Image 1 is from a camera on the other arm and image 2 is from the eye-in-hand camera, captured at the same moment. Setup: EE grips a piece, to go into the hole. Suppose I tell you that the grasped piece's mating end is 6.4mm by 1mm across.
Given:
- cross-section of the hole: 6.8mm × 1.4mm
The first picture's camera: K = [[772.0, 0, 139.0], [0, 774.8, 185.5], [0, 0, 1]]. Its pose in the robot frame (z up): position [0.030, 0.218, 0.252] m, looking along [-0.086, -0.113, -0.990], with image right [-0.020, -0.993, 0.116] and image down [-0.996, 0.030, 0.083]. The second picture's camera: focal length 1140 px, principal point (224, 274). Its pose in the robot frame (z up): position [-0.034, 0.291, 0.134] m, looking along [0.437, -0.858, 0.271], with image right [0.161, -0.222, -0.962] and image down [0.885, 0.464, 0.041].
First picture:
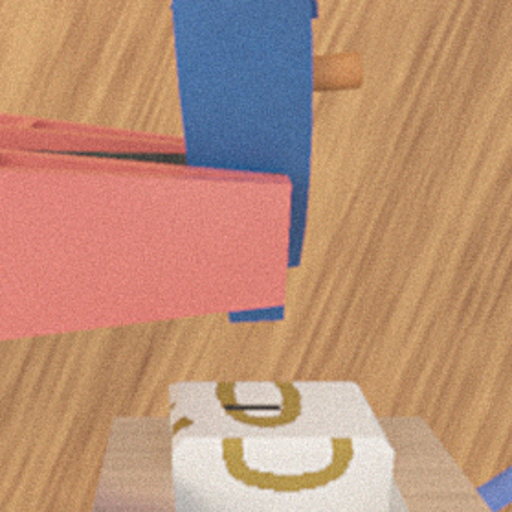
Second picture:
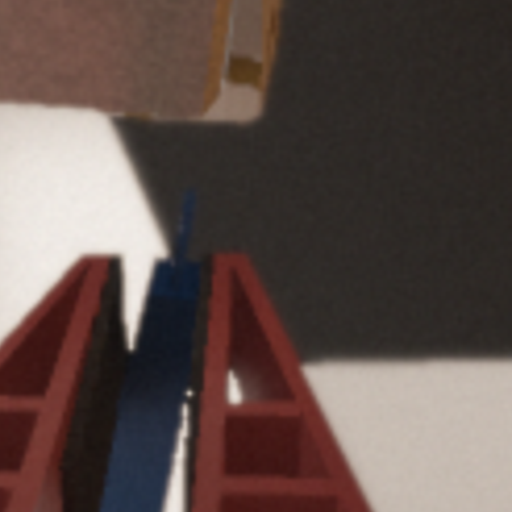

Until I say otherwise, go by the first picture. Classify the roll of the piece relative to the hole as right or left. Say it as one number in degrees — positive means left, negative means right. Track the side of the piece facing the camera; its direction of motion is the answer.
4
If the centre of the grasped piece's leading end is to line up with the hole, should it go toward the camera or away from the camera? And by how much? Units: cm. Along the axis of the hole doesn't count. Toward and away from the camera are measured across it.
0.0 cm
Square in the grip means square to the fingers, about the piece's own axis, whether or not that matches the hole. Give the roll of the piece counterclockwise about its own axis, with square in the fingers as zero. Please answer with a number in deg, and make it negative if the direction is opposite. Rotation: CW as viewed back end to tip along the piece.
0
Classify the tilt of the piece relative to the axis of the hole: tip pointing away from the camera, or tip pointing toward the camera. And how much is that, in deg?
away, 11°
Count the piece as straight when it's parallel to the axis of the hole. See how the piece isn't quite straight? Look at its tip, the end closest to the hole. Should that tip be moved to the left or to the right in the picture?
Left
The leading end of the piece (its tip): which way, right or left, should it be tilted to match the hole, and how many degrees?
Left, 4°
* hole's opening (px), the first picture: (252, 407)
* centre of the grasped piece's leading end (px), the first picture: (256, 319)
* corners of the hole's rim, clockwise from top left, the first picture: (223, 404), (279, 404), (282, 410), (224, 410)
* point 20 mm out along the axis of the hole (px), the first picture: (259, 248)
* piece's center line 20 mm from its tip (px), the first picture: (247, 160)
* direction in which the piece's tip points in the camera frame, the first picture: [0.11, 0.90, 0.42]
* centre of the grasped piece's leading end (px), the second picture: (190, 199)
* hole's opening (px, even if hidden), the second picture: (189, 85)
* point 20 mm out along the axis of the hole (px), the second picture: (191, 279)
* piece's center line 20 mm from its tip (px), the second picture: (156, 381)
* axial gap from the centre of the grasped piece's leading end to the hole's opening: 1.1 cm
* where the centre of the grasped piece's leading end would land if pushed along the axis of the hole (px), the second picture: (189, 85)
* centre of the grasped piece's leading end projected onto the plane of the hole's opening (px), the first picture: (252, 407)
